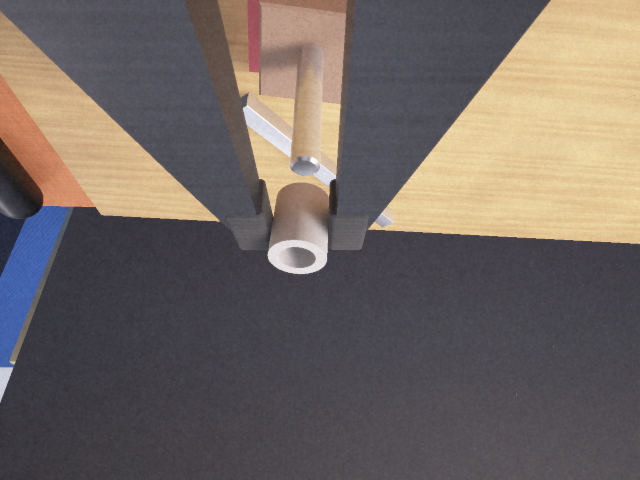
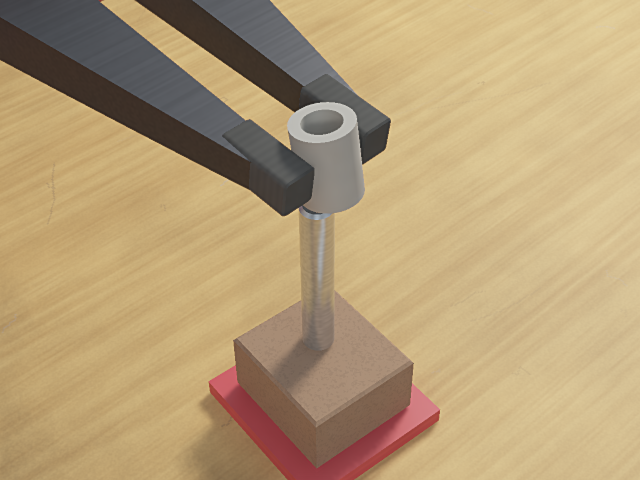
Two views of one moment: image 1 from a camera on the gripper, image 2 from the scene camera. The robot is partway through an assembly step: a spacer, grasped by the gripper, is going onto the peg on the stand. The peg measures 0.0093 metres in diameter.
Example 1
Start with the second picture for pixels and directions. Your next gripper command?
Tilt the spacer's rear end 6 degrees to the right and 4 degrees toward the viewer, pivoting on its leading end. Move the spacer 4 mm to the left and 4 mm away from the viewer. Then slide it straight on.
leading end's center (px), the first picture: [303, 200]
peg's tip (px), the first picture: [304, 168]
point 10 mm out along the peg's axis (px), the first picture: [303, 195]
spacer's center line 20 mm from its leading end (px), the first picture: [297, 254]
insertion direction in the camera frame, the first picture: [0.02, -0.87, 0.49]
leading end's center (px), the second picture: [331, 193]
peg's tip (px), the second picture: [316, 204]
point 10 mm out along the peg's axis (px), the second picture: [316, 175]
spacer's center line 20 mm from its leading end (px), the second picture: [322, 126]
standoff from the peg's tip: 8 mm
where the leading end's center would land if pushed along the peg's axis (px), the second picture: [331, 216]
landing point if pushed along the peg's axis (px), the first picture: [304, 180]

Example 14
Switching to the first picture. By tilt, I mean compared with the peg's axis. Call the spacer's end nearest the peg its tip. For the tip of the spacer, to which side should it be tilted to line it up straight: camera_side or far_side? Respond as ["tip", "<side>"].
["tip", "camera_side"]

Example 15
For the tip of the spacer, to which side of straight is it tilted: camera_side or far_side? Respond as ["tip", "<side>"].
["tip", "far_side"]
